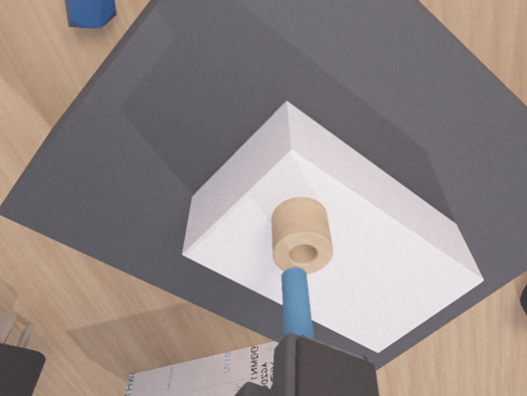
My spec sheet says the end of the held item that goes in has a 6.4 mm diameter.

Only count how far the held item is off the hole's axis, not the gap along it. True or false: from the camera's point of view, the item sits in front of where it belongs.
False
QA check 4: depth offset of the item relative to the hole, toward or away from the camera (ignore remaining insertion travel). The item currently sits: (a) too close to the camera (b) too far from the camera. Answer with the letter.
b
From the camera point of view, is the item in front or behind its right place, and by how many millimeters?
Behind, 6.8 mm
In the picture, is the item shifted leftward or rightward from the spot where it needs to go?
It's shifted leftward.
